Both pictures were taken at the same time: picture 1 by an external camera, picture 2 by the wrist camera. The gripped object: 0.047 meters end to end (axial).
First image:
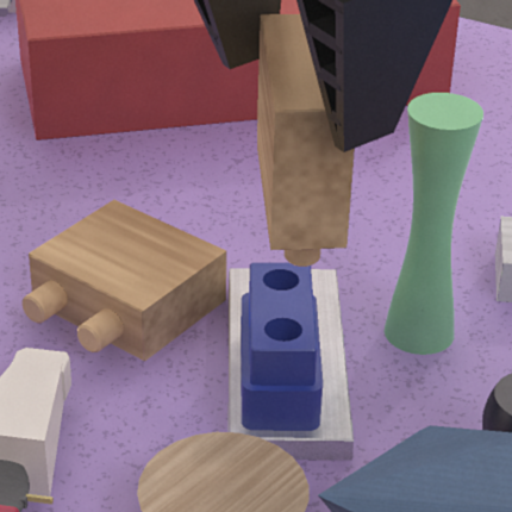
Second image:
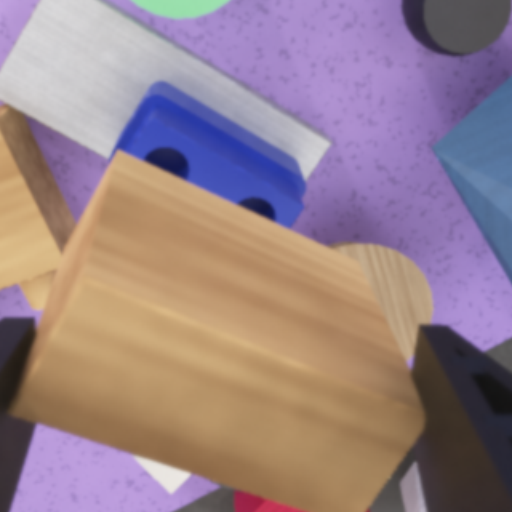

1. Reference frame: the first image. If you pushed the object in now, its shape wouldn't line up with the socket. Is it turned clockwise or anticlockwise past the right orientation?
It's turned anticlockwise past it.

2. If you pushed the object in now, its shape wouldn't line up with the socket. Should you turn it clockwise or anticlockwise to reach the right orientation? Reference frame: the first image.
Turn it clockwise.

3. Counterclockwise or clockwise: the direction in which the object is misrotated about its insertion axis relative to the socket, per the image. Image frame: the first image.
counterclockwise

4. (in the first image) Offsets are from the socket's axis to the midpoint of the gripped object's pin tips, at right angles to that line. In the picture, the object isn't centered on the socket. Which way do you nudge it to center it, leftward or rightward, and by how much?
Leftward, 3.1 mm

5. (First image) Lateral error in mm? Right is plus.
3.1 mm

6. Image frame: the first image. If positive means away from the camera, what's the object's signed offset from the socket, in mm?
+1.1 mm

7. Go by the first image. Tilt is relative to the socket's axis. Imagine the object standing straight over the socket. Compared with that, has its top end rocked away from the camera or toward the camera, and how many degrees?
Toward the camera, 2.5 degrees.

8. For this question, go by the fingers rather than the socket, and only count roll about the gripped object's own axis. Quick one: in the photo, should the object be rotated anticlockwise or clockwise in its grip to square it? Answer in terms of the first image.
It should be rotated anticlockwise in its grip.
